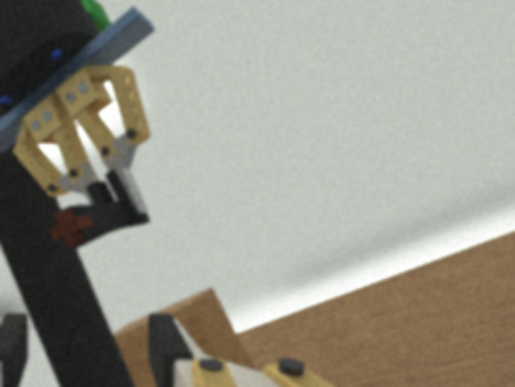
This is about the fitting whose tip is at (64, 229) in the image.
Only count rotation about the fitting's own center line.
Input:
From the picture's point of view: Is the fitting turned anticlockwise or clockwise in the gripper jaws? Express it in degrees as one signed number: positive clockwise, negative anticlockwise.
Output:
6.8
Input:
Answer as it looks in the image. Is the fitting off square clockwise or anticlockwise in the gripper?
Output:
clockwise
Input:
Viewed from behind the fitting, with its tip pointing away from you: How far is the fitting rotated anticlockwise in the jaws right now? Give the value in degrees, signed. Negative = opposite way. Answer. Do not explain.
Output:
6.8
